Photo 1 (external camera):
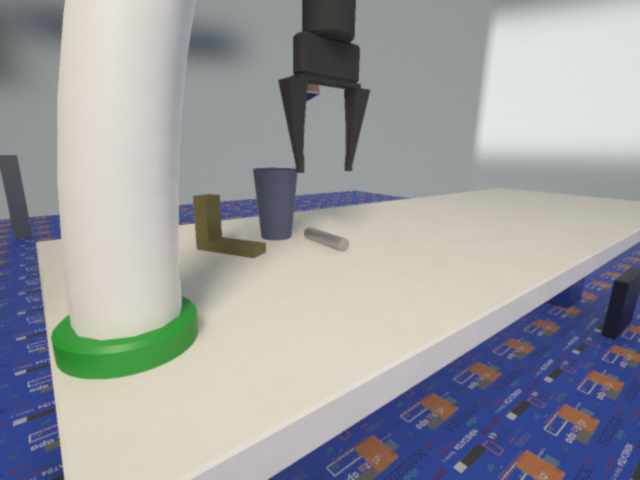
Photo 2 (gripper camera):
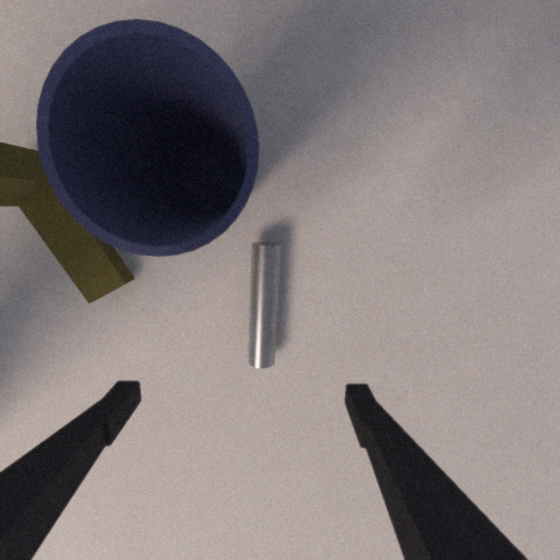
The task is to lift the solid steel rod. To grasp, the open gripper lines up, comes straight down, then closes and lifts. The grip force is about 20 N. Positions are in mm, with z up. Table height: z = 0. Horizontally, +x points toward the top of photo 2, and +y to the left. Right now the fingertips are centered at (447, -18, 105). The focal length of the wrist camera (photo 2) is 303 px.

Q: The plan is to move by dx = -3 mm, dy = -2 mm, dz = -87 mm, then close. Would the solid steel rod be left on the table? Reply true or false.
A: true

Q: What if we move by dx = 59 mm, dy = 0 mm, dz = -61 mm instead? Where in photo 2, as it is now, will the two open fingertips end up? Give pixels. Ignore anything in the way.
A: (178, 222) and (324, 226)

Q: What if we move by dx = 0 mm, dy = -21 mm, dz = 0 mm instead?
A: (198, 390) and (400, 392)

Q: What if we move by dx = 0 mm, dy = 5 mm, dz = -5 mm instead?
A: (133, 383) and (328, 386)

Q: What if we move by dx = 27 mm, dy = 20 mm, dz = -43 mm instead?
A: (132, 290) and (288, 293)

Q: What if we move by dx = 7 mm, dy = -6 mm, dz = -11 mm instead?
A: (166, 360) and (354, 363)

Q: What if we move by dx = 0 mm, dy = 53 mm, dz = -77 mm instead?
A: (108, 318) and (232, 320)

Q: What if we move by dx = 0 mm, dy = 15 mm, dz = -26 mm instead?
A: (132, 357) and (300, 360)

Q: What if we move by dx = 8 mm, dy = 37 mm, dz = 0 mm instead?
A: (35, 372) and (245, 374)
